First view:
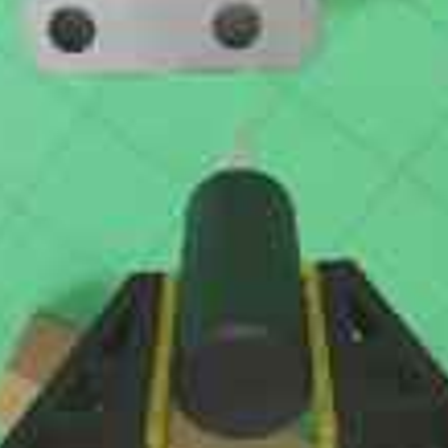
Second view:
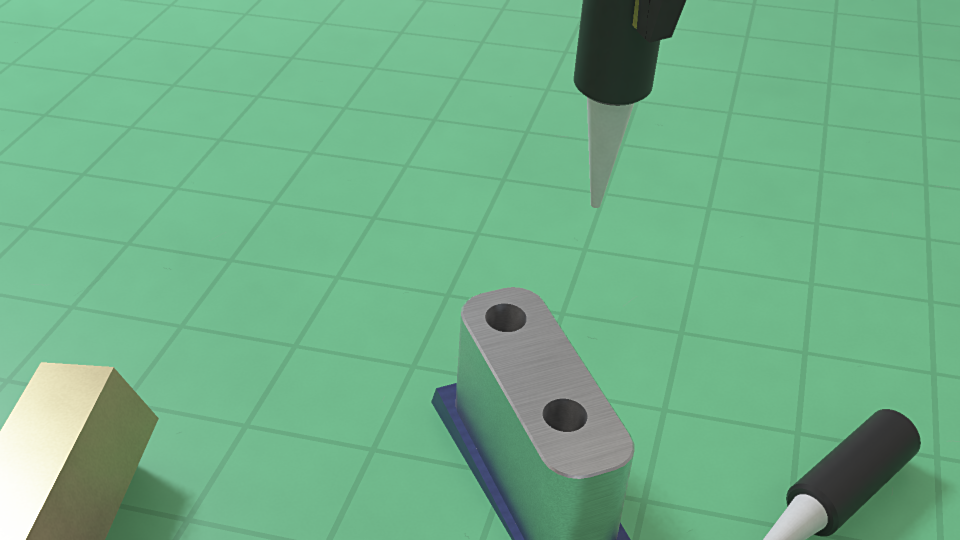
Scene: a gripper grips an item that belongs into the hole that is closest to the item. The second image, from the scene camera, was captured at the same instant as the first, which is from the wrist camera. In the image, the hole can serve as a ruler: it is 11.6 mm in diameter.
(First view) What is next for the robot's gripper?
It's lined up and straight, so slide it straight in.
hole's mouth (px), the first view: [236, 26]
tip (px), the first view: [239, 136]
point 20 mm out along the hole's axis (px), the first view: [237, 52]
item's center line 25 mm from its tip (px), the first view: [239, 197]
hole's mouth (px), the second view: [565, 415]
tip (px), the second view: [595, 205]
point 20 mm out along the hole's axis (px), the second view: [572, 360]
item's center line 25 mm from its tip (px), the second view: [608, 111]
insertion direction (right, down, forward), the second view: [-0.05, 0.75, 0.66]
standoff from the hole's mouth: 69 mm
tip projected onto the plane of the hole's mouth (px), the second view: [565, 415]
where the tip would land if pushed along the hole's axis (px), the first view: [237, 25]
